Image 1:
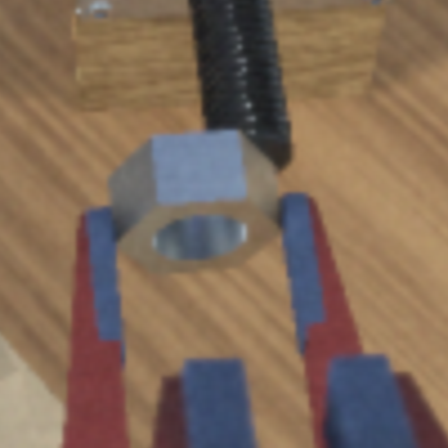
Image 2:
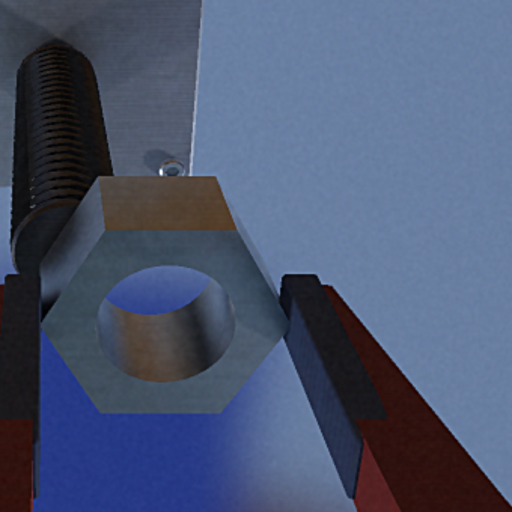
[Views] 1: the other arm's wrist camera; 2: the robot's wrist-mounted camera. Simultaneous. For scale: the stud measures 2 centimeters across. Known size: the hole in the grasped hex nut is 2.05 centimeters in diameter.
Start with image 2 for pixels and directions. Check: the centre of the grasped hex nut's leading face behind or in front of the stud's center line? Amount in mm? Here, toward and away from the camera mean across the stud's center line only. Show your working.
Image 2: leading end at (152, 262), stud at (68, 253)
Image 1: leading end at (191, 170), stud at (251, 160)
Let g be the gap along the axis, d the offset away from image 2's camera, and s the offset to the right in image 2
s ≈ 13.5 mm
In image 2 it looks 2.4 mm out along the axis: 0.55 g + 0.83 d - 0.07 s = 2.4
In image 1 it looks 0.4 mm out along the axis: 0.85 g - 0.53 d + 0.01 s = 0.4
Solving: g = 2.0 mm, d = 2.7 mm
Answer: Behind, 2.7 mm
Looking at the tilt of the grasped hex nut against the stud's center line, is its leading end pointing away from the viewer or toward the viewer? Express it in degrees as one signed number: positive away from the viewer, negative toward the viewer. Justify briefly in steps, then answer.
Leading end at (152, 262)
10 mm back along its center line: (159, 297)
If it were straight, that would be at (160, 299)
The difference has a component of 1.7 px toward the viewer
At about 5.35 px/mm, that's 1.7 / 5.35 = 0.3 mm
Its rear end leans asin(0.3 / 10) = 2° that way, so its leading end points away from the viewer
Answer: 2
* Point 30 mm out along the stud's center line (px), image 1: (267, 278)
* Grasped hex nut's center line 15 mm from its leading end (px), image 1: (198, 230)
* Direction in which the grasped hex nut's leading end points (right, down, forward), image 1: [-0.07, -0.81, 0.58]
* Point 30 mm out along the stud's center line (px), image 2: (77, 378)
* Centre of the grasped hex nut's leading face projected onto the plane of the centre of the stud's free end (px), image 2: (150, 255)
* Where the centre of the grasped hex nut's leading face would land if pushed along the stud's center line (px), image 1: (190, 162)
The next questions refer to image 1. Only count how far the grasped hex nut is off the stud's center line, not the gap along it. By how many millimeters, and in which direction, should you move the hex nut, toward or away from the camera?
2.1 mm away from the camera
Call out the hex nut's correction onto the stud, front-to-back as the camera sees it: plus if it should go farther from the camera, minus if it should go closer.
+2.1 mm
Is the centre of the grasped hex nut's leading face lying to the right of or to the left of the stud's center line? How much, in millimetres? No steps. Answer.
Left, 13.6 mm
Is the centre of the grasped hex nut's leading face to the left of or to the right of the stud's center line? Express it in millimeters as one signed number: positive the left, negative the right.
13.6
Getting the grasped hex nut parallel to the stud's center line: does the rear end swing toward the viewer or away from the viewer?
Toward
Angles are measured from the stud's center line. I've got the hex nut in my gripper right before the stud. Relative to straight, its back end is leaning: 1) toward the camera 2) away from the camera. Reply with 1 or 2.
2
